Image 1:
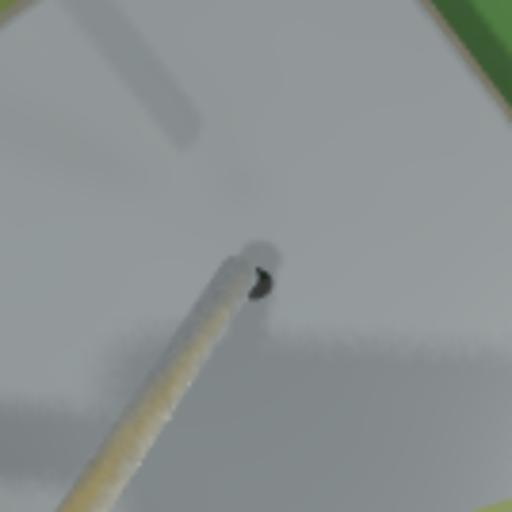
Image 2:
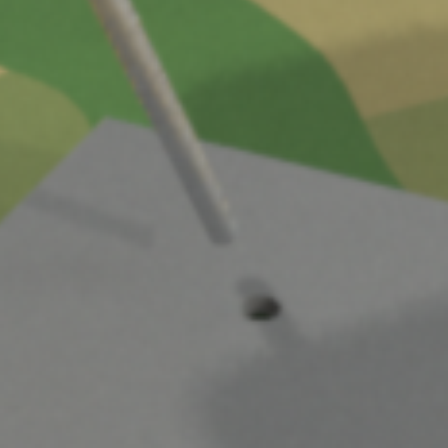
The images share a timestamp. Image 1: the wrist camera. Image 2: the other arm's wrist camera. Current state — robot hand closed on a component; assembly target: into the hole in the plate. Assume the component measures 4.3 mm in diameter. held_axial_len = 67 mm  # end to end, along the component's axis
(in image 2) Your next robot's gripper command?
Swing the component's rear end 19 deg right and 7 deg to the far side, pivoting on its tip. Shift the component 5 mm right and 7 mm to the near side. Then push it straight in.
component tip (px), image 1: [239, 272]
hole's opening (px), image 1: [248, 283]
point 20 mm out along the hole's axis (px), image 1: [240, 412]
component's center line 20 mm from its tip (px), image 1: [161, 390]
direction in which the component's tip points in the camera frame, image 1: [0.50, -0.68, 0.54]
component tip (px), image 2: [225, 234]
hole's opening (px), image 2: [260, 308]
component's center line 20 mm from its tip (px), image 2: [171, 126]
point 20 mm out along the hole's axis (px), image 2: [261, 186]
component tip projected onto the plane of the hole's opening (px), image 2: [225, 275]
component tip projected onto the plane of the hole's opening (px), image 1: [242, 228]
